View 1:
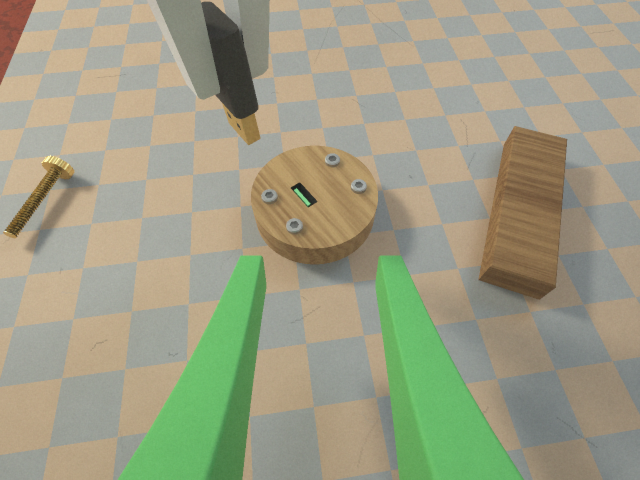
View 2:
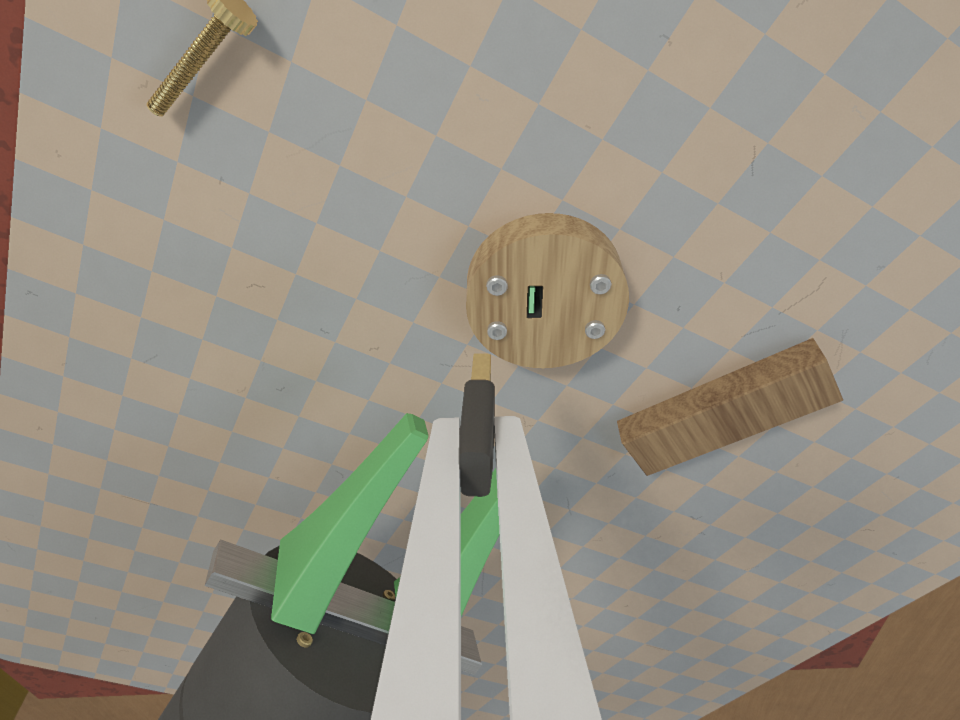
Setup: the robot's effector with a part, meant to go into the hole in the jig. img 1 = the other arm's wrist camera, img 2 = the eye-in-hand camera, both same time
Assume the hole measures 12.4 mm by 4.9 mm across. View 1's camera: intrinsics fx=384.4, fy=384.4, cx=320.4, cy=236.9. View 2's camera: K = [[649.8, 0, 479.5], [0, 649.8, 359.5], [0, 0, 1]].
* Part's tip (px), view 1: [244, 131]
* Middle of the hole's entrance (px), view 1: [303, 194]
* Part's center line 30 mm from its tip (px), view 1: [217, 40]
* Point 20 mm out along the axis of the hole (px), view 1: [301, 160]
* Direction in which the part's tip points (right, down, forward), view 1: [0.04, 0.48, 0.88]
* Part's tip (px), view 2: [482, 370]
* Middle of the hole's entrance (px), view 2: [534, 302]
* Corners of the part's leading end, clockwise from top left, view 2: [473, 352], [490, 353], [491, 387], [474, 387]
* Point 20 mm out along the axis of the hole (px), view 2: [538, 341]
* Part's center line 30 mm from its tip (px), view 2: [476, 457]
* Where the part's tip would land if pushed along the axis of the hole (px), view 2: [482, 287]
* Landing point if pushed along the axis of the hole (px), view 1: [261, 204]

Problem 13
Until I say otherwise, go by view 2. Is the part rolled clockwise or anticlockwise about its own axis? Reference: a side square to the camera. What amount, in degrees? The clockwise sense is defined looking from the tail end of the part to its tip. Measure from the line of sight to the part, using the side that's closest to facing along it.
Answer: Anticlockwise, 4°

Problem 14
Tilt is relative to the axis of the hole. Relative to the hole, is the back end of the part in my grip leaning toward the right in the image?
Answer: No

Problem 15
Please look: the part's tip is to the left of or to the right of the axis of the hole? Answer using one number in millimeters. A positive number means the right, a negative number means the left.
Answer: -15.9

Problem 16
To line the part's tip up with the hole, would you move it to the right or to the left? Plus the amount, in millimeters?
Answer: Right, 15.9 mm

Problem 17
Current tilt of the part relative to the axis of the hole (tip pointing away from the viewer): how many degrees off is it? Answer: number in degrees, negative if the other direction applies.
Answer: 0

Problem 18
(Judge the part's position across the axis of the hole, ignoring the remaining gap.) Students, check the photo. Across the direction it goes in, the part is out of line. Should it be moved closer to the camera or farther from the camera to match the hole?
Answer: Farther

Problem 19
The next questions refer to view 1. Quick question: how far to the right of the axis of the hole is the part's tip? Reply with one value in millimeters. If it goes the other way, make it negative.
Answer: -17.1

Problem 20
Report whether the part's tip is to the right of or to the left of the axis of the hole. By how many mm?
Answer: Left, 17.1 mm
